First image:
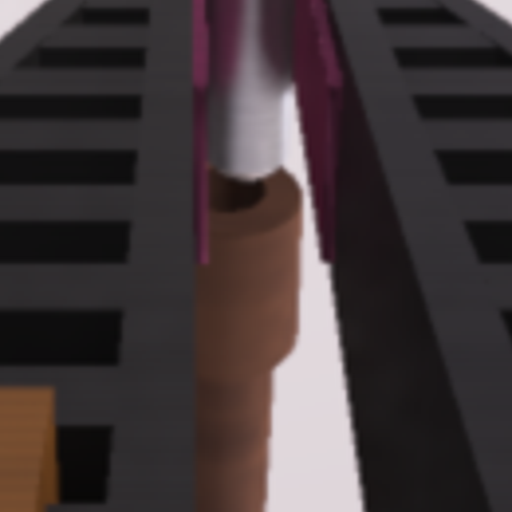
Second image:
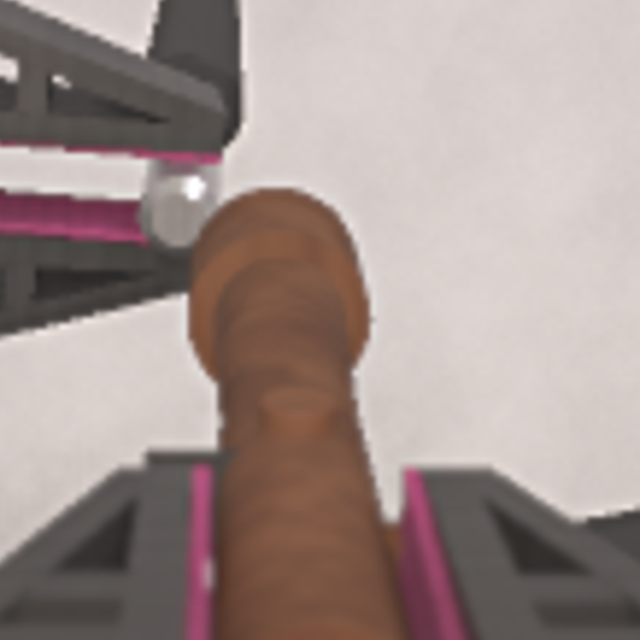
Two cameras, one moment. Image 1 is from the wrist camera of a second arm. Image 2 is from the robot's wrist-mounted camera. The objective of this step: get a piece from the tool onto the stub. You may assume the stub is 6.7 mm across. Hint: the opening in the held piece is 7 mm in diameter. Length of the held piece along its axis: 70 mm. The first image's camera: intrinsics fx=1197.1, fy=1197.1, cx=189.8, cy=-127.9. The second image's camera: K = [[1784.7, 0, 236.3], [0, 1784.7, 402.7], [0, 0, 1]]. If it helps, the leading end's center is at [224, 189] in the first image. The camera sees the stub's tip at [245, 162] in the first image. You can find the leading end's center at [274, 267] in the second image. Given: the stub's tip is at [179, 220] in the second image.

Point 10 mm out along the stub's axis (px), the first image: [242, 275]
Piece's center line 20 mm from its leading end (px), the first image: [221, 387]
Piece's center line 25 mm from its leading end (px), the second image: [284, 373]
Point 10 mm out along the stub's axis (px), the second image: [176, 252]
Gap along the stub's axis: 7 mm
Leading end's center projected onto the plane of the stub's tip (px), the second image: [272, 243]
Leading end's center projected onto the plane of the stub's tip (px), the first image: [225, 113]

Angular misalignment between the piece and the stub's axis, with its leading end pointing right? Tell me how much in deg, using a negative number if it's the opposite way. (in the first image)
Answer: 0

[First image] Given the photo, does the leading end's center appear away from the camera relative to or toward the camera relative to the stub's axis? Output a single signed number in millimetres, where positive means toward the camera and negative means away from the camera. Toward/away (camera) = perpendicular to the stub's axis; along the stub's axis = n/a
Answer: -8

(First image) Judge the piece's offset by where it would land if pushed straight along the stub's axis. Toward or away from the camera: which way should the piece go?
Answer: Toward the camera
